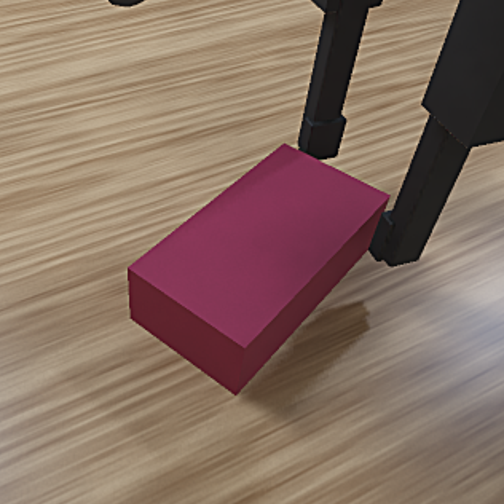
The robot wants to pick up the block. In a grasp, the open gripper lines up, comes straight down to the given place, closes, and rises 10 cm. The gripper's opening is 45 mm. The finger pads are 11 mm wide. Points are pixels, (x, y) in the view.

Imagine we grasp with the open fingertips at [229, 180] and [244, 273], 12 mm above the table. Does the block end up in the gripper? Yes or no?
No
